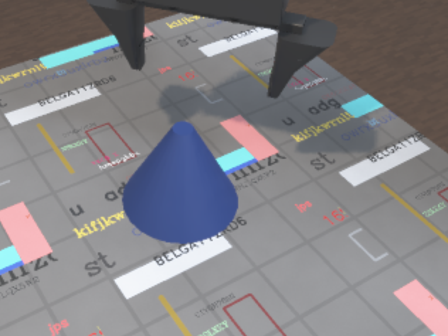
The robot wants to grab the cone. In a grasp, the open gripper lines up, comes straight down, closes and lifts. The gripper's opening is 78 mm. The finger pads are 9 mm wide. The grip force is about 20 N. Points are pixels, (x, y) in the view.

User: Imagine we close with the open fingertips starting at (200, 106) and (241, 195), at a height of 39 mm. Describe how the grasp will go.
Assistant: The fingers miss it, and close on air.
